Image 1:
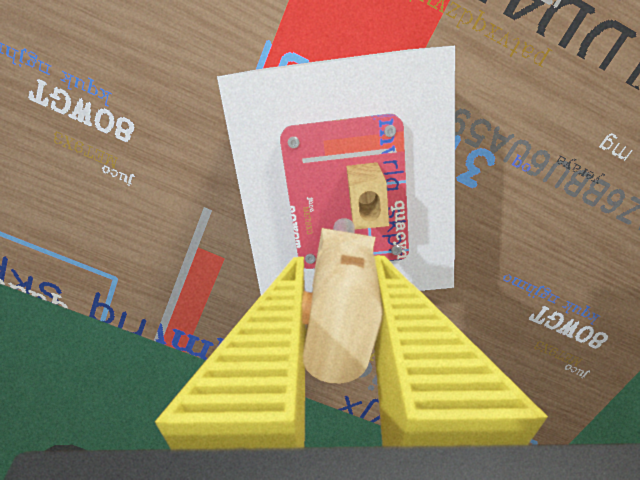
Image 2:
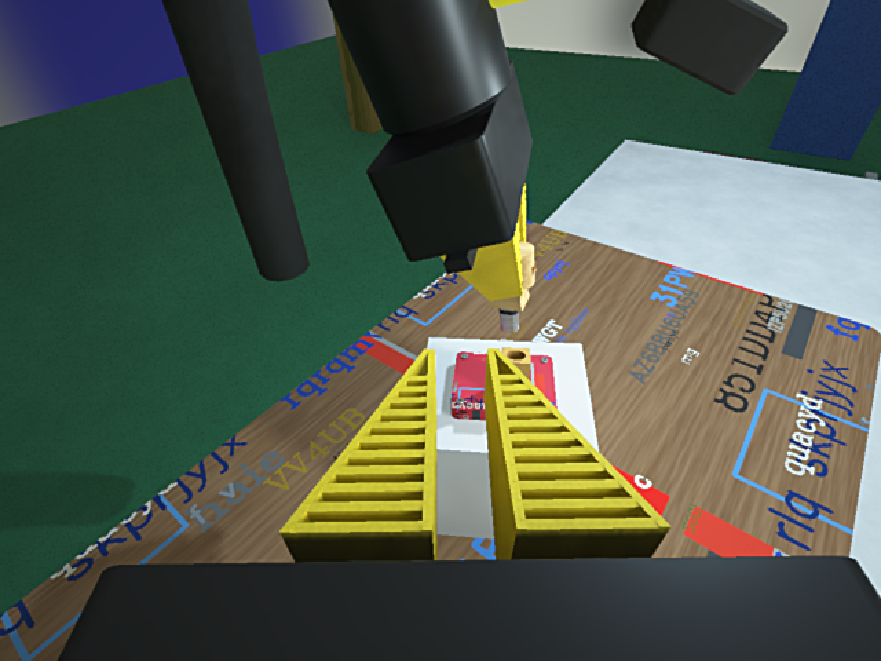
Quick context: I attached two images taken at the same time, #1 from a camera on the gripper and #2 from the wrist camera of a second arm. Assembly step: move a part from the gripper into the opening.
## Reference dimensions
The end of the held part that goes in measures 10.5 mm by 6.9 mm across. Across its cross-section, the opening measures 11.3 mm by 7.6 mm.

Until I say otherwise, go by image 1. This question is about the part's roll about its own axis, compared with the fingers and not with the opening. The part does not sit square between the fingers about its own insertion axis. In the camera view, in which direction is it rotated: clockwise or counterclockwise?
Clockwise
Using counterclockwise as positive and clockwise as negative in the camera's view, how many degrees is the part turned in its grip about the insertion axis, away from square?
-9.8°
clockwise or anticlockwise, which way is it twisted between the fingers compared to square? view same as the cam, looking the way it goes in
clockwise
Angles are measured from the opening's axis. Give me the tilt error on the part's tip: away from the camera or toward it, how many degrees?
Toward the camera, 5.0°
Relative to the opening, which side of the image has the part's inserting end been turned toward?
Right
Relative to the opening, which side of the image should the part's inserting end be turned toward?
Left
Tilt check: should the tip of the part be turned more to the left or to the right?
left
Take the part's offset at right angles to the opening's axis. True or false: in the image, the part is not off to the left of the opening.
False
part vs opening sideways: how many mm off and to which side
10 mm, left
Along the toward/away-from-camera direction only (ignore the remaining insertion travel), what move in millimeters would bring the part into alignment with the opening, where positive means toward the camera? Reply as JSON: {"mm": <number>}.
{"mm": 3}
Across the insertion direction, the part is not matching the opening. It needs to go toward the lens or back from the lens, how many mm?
Toward the lens, 3 mm.
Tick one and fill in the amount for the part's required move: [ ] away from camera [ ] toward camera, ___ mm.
Toward camera, 3 mm
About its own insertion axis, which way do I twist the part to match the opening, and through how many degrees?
Counterclockwise, through 15.9 degrees.
